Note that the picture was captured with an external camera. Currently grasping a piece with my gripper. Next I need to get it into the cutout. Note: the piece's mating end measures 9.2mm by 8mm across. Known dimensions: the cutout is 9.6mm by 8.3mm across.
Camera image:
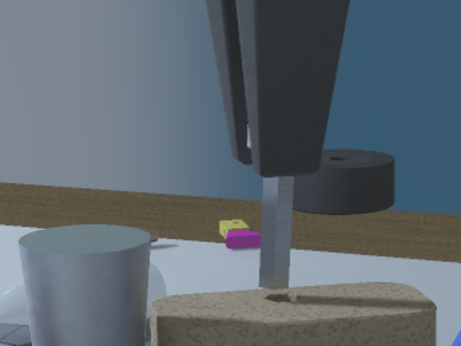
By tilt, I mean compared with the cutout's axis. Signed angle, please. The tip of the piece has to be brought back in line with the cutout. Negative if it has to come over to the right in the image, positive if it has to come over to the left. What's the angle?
-3°
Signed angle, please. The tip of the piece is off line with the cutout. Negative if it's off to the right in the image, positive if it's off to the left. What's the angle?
3°
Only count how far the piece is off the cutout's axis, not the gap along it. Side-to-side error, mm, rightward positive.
-2.4 mm
